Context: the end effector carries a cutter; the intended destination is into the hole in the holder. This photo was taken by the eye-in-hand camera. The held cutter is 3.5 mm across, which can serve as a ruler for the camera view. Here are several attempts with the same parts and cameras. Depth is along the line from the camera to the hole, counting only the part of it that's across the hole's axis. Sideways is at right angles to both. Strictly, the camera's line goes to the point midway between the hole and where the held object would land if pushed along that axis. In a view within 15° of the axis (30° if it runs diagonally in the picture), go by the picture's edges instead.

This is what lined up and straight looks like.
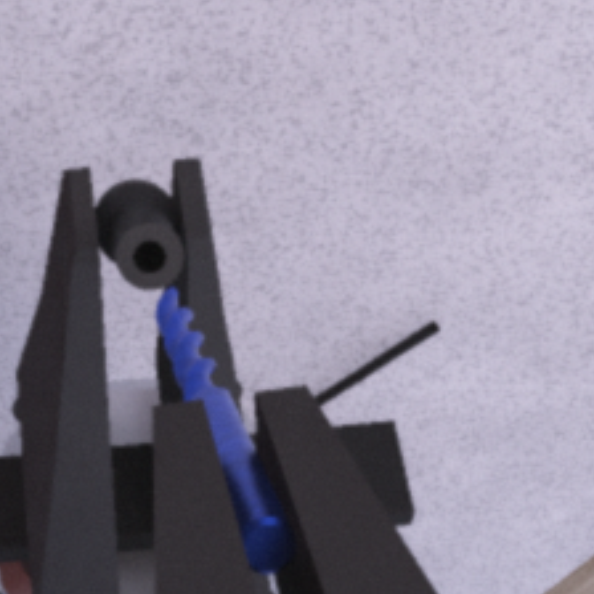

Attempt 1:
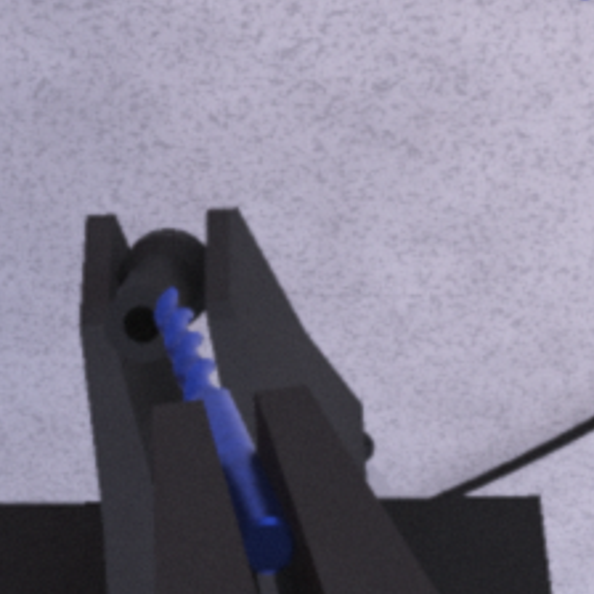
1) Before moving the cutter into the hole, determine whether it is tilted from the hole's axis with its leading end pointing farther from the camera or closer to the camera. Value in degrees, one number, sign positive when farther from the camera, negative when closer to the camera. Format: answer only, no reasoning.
6

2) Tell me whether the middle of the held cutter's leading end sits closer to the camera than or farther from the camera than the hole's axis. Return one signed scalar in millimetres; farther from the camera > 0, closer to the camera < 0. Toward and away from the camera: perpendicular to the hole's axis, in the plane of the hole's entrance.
-3.8

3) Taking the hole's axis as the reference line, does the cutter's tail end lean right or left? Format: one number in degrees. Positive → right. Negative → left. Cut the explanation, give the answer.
11

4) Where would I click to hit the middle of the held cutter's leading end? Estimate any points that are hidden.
[169, 304]

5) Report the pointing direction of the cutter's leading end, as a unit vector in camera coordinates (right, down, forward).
[-0.02, -0.08, 1.00]

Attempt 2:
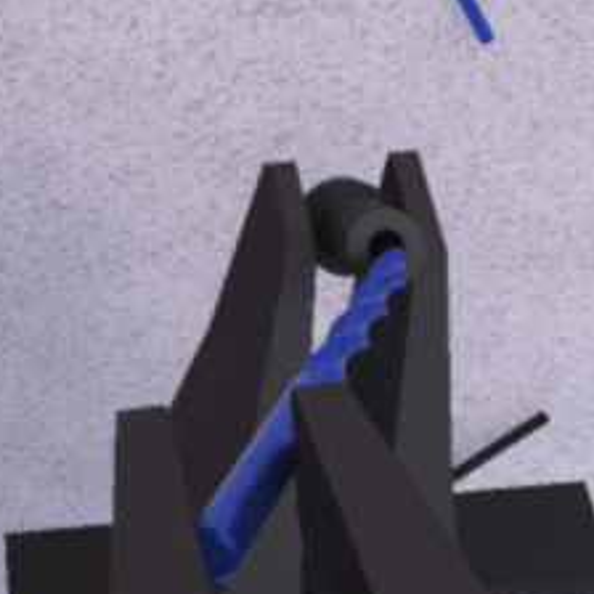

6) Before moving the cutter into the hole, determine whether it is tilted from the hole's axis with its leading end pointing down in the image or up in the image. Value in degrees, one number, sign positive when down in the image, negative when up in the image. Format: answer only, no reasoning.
-10

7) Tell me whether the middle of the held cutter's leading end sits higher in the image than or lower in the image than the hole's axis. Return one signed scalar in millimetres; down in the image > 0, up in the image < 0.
1.1

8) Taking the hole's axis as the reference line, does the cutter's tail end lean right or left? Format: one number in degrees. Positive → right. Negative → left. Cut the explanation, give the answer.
-22

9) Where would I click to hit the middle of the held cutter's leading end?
[396, 264]

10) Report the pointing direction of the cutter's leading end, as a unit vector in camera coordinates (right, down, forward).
[0.37, -0.17, 0.91]

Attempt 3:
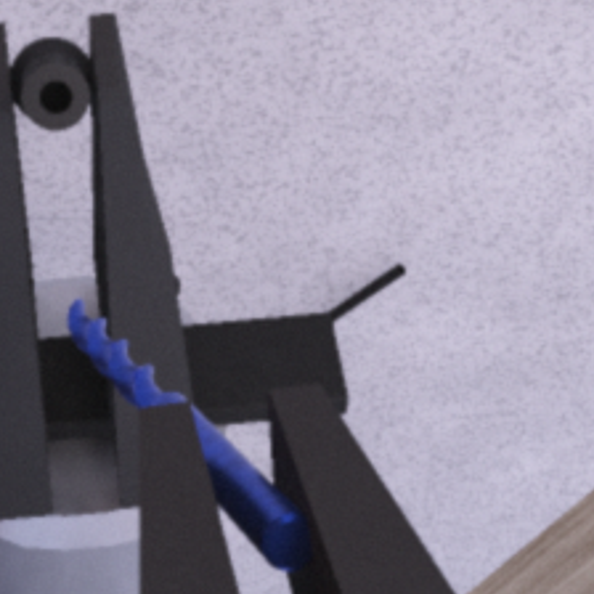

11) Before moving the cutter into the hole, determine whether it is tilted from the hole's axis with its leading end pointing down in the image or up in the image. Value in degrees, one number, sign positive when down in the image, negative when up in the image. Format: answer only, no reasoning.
1

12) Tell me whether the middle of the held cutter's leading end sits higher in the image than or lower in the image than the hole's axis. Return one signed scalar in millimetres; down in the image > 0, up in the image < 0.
18.4

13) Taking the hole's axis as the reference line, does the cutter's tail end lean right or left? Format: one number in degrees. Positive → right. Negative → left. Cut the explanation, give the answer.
10

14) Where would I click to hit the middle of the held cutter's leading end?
[75, 315]

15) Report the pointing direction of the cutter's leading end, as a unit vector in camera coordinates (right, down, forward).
[-0.19, -0.06, 0.98]

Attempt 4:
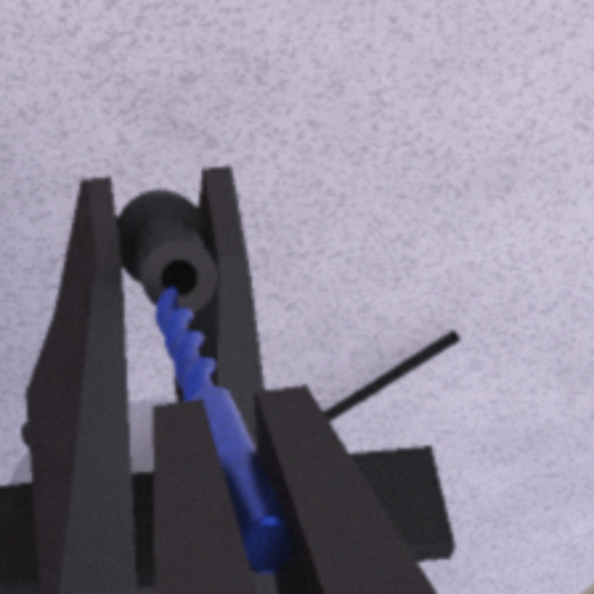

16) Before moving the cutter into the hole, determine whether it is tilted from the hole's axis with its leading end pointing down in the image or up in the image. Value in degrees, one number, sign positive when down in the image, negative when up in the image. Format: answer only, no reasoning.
0

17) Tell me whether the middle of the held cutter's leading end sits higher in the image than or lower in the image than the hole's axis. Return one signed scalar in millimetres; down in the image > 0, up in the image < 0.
1.5

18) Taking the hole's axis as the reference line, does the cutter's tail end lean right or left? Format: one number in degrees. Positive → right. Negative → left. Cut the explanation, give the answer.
0

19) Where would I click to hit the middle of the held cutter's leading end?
[169, 304]

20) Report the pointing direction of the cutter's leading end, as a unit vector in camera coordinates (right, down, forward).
[-0.02, -0.08, 1.00]
